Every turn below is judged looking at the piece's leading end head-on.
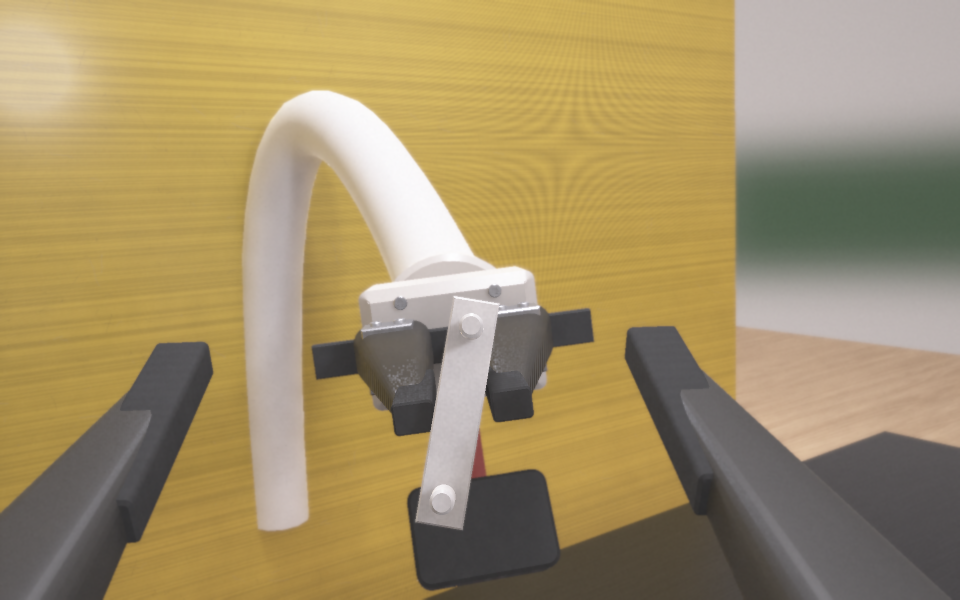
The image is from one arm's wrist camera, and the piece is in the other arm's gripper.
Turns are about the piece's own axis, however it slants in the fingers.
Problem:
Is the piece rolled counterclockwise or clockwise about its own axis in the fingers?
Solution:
Clockwise
